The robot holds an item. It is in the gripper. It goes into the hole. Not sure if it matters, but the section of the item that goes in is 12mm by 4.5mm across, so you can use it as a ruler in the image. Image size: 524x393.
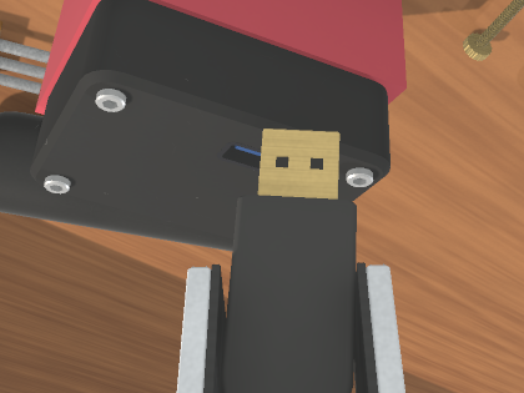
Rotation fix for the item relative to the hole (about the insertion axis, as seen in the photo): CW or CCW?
CW

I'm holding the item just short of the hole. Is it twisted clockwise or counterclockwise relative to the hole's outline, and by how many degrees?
Counterclockwise, 29 degrees.

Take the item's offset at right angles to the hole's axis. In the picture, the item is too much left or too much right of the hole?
Too much right

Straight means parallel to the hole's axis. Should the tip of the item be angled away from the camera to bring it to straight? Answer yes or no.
yes

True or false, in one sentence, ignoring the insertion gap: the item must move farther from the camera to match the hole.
True, it must move farther from the camera.

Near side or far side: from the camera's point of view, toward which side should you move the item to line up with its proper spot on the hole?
Far side

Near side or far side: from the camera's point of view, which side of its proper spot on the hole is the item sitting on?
Near side
